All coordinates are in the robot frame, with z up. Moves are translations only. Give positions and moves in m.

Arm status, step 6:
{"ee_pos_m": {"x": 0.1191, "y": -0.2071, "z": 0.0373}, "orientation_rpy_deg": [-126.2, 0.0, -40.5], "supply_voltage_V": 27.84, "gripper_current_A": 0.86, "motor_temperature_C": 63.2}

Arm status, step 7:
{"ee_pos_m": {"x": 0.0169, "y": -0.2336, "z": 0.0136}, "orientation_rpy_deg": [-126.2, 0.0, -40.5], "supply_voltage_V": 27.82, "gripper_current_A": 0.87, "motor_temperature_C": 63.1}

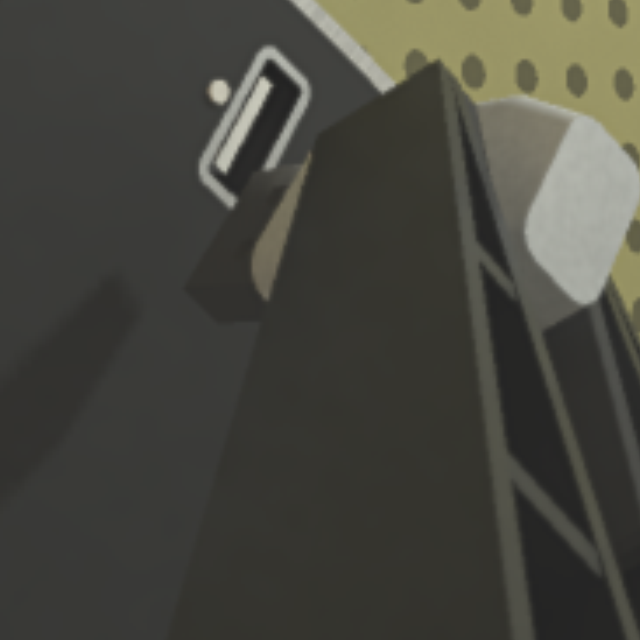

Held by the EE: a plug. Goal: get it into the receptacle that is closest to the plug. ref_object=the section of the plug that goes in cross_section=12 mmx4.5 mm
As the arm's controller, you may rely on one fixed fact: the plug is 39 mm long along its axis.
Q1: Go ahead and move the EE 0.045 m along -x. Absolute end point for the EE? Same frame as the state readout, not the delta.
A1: {"x": -0.0281, "y": -0.2336, "z": 0.0136}
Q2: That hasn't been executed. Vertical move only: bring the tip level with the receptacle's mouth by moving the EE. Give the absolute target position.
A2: {"x": 0.0169, "y": -0.2336, "z": 0.0071}
